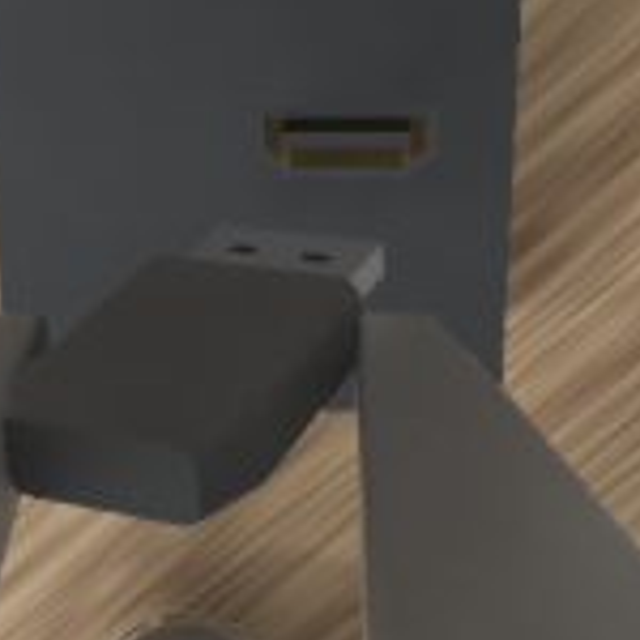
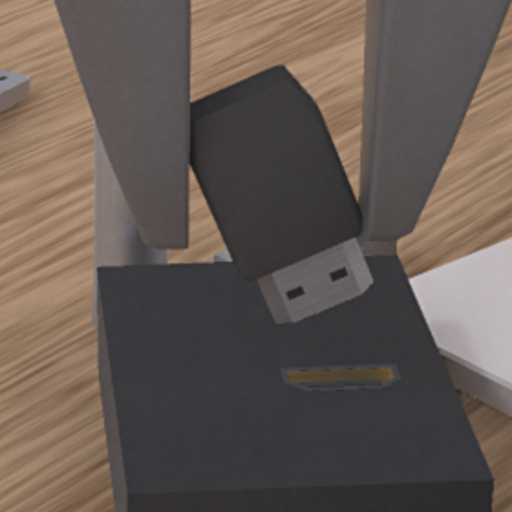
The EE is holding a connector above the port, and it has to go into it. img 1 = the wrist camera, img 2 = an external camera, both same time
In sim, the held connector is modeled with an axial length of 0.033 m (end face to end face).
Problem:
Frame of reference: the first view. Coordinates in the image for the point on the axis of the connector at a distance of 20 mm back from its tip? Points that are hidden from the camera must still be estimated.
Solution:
(190, 374)
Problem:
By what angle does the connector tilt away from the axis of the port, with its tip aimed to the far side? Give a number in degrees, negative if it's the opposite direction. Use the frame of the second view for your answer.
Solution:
4
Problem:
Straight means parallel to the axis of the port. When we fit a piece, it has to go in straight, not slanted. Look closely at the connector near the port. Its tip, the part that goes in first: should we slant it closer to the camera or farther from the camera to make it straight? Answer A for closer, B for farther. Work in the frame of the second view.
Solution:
A
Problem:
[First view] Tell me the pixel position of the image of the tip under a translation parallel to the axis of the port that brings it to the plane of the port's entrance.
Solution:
(305, 187)
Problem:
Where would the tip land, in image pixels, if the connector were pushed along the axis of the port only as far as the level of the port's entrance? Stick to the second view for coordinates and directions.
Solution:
(321, 394)
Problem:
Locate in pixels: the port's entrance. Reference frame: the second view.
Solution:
(341, 377)
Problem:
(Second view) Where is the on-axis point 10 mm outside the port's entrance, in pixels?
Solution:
(344, 313)
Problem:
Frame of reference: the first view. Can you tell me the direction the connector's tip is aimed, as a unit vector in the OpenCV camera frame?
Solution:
[0.37, -0.38, 0.84]
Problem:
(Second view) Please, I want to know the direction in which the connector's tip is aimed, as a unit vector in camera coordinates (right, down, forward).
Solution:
[0.41, 0.81, 0.41]
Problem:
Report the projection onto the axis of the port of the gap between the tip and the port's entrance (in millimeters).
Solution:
14.1
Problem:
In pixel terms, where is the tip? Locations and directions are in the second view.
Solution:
(324, 302)
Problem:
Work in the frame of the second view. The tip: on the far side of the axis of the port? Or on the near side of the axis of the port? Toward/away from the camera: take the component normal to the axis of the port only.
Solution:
Near side
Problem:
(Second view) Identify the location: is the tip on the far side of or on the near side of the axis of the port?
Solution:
Near side
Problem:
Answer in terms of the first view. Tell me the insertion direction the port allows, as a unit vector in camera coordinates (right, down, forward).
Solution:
[0.00, -0.41, 0.91]
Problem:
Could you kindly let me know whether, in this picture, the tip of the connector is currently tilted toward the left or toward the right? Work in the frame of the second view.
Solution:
The tip is tilted toward the right.
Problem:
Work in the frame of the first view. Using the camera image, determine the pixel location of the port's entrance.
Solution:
(345, 142)
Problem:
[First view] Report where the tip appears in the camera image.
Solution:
(302, 257)
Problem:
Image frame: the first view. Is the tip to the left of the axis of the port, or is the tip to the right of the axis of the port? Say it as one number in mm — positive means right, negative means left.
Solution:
-3.4
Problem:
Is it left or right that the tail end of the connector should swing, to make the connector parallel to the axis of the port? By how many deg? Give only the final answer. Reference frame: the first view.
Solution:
22° right
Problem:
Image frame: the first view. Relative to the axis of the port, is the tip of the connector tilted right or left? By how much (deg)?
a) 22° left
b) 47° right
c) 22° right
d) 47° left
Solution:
c
